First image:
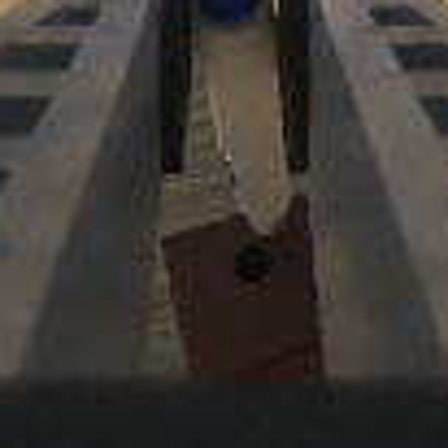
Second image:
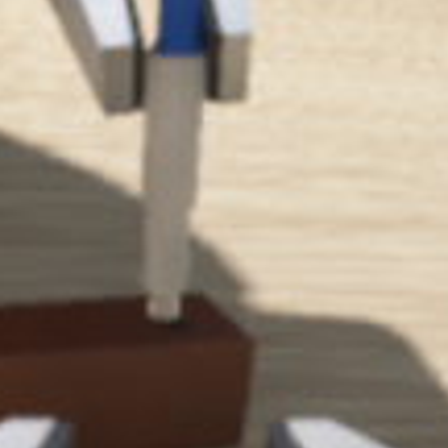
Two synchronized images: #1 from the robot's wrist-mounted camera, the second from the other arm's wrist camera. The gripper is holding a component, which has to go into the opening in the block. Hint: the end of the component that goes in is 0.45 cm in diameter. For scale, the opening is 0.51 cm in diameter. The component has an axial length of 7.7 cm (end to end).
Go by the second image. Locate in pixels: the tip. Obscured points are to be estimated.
(164, 312)
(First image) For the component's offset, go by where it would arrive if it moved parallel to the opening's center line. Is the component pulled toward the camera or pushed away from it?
pushed
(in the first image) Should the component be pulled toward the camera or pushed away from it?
pulled
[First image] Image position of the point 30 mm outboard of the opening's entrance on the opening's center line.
(209, 133)
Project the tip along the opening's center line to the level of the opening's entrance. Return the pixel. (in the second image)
(162, 332)
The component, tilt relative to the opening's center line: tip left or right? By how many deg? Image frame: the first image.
Left, 4°
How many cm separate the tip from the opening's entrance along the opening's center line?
0.34 cm
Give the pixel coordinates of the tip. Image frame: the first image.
(267, 219)
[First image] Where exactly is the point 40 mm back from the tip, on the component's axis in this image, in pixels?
(233, 15)
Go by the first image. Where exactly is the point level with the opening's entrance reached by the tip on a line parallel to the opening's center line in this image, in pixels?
(271, 233)
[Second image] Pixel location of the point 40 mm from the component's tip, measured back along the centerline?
(175, 68)
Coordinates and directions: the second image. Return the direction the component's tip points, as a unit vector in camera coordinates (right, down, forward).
[-0.04, 0.90, 0.43]
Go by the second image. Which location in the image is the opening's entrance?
(173, 322)
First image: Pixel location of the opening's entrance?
(252, 263)
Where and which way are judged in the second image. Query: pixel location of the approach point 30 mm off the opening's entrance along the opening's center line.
(192, 146)
